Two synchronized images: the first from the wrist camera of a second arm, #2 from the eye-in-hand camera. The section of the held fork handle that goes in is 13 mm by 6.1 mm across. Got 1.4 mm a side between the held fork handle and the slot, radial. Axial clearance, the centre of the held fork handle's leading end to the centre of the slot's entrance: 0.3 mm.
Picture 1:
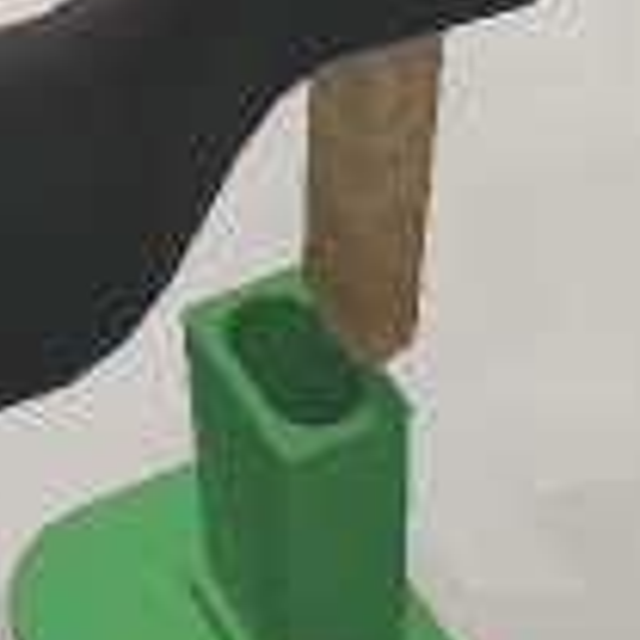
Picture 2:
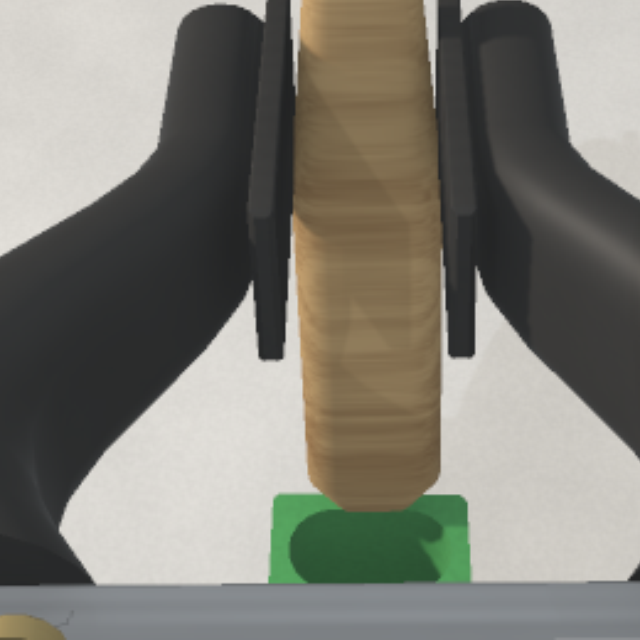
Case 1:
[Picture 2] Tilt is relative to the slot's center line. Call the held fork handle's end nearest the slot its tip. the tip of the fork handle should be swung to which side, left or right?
left
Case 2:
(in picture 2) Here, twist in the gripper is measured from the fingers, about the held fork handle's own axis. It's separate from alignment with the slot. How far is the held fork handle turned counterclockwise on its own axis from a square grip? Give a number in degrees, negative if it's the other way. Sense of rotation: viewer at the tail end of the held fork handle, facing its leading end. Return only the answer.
+1
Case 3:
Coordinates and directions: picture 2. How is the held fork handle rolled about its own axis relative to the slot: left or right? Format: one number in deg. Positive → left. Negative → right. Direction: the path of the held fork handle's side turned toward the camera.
-1
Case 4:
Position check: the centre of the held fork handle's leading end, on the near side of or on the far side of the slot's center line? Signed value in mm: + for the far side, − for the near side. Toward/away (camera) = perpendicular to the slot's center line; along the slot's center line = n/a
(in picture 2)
+6
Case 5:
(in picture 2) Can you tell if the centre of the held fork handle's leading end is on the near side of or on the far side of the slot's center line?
far side
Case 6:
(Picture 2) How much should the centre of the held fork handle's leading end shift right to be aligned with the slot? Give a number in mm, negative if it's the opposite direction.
0
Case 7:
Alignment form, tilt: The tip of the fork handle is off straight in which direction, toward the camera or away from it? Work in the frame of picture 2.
The tip is off straight by 4° toward the camera.
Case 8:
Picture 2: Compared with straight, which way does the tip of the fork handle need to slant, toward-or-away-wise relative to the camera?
Away from the camera
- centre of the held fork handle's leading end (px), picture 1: [356, 337]
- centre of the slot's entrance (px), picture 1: [295, 359]
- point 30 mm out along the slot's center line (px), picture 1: [286, 90]
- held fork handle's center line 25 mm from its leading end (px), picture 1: [371, 105]
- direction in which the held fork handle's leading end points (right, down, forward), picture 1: [-0.15, 0.58, 0.80]
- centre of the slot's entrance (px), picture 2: [370, 549]
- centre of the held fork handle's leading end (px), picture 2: [374, 496]
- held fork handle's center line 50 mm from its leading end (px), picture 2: [364, 95]
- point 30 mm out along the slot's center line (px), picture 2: [373, 344]
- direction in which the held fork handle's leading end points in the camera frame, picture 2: [0.03, 0.84, 0.55]
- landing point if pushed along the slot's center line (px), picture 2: [374, 498]
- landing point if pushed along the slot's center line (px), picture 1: [356, 340]
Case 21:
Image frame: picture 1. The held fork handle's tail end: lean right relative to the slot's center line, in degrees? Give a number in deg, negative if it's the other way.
+3
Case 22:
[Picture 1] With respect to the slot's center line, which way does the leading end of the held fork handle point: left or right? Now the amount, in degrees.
left, 3 degrees
